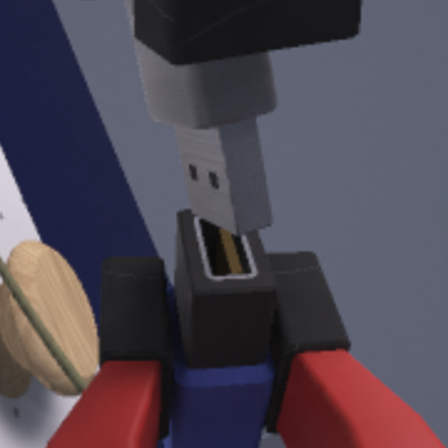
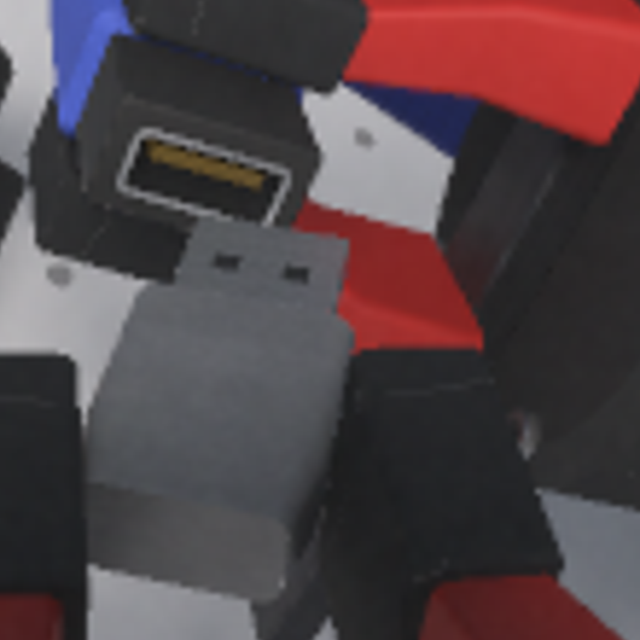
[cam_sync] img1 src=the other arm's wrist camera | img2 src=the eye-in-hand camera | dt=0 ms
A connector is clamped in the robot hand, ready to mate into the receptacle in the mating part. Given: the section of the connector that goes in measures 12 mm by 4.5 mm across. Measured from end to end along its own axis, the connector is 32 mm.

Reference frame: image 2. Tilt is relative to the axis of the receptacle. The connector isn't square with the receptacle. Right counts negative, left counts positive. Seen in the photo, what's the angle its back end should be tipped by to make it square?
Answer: -19.8°
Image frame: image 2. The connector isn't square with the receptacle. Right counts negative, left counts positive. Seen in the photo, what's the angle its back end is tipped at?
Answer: 19.8°
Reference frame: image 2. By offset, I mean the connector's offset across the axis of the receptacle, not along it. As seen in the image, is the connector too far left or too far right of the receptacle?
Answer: Too far right
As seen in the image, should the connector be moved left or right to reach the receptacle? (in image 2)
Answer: Left
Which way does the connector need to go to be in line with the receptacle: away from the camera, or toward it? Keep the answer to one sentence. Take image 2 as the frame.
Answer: It needs to go toward the camera.
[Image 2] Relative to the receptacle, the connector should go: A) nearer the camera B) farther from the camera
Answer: A
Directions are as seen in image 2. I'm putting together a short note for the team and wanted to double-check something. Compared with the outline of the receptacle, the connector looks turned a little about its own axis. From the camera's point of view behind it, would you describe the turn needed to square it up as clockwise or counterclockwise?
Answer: Clockwise
